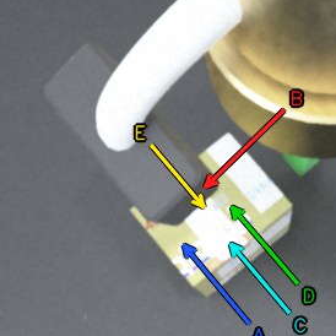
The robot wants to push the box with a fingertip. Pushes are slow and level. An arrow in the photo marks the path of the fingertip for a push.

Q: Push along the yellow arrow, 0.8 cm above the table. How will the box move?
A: It slides along with almost no turn.
